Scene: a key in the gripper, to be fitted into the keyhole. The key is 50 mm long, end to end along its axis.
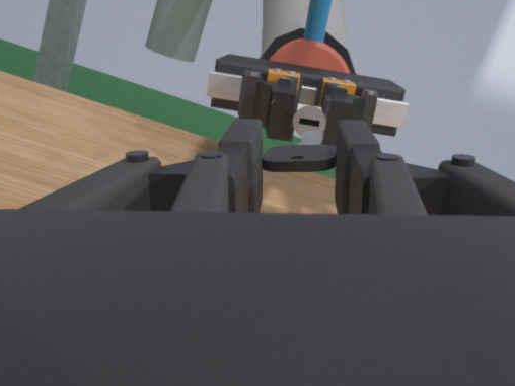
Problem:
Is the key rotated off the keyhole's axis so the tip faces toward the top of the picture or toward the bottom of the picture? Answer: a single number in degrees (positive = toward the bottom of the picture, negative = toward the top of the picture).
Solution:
+0.7

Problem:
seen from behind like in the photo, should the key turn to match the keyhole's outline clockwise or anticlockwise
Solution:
clockwise

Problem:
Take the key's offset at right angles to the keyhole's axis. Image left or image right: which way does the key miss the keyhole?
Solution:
Image right

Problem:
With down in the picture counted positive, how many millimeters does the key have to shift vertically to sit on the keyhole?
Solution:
1 mm

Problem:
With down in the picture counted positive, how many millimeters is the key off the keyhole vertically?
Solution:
-1 mm
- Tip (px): (313, 133)
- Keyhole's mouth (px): (309, 122)
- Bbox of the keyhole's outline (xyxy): [298, 117, 320, 126]
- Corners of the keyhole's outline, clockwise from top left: (299, 117), (320, 120), (318, 126), (298, 123)
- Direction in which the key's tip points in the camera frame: [0.15, -0.26, 0.95]
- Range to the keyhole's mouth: 22.1 cm
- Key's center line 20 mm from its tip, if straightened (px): (314, 145)
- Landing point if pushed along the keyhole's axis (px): (311, 119)
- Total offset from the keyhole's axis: 1 mm
